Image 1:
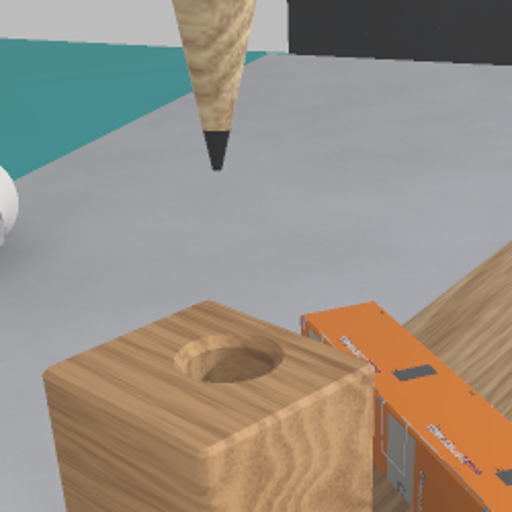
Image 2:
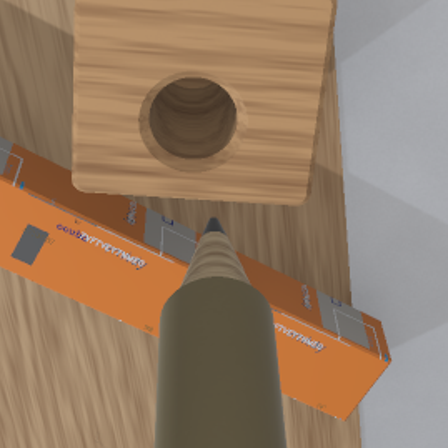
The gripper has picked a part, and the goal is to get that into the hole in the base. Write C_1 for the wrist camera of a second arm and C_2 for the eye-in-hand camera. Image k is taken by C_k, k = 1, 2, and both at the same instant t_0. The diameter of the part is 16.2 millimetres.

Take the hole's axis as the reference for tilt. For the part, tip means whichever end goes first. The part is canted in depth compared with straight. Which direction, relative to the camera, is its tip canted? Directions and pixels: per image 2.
Toward the camera
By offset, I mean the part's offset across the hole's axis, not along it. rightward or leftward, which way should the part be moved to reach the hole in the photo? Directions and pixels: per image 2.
leftward
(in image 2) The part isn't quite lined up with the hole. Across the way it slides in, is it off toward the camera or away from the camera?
away
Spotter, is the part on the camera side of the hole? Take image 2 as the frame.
No
